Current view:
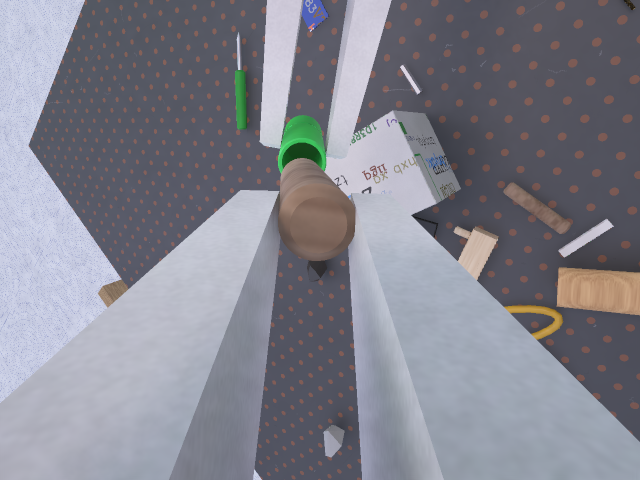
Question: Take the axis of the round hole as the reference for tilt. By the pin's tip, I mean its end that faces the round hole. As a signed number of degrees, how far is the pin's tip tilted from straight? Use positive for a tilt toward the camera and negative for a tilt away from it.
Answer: -10°
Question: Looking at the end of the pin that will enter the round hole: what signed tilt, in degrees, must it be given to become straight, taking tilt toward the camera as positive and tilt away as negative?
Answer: 10°
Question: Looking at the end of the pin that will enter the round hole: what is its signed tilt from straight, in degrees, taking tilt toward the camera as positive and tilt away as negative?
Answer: -10°
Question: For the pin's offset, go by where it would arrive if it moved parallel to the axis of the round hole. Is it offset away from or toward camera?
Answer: Away
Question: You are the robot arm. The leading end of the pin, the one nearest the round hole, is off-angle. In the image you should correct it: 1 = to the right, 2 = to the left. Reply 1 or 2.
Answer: 1
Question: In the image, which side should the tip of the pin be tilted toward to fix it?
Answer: Right
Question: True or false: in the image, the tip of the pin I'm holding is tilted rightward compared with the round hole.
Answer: False
